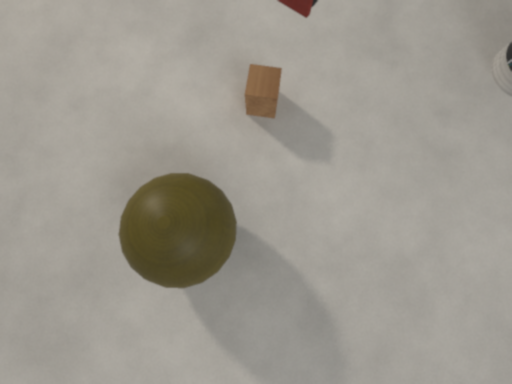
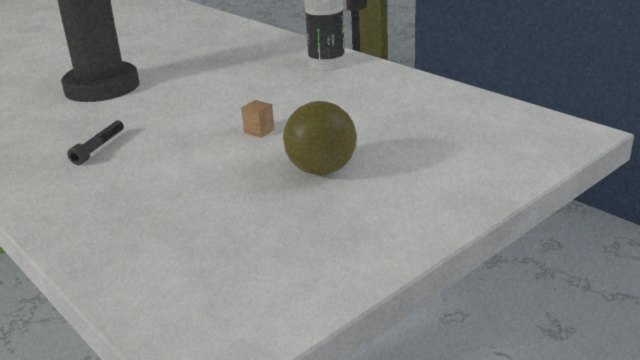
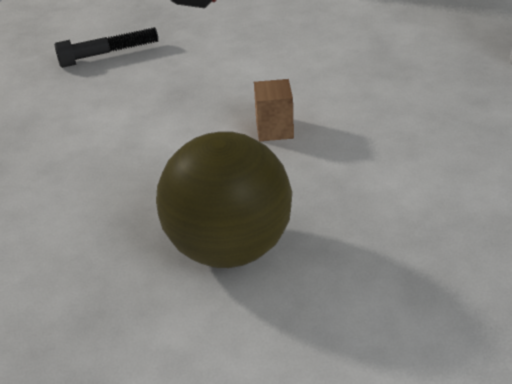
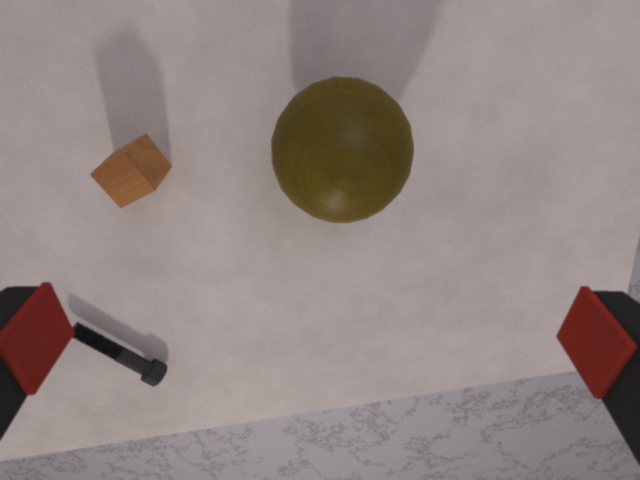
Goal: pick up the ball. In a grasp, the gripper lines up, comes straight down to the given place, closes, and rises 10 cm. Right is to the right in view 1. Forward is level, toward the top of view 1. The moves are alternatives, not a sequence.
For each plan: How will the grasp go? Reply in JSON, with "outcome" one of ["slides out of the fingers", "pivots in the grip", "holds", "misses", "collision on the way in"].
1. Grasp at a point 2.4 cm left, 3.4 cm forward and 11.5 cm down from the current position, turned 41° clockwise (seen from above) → {"outcome": "slides out of the fingers"}
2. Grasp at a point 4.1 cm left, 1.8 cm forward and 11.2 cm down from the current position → {"outcome": "slides out of the fingers"}
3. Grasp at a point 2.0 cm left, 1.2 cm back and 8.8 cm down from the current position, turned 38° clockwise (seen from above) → {"outcome": "misses"}
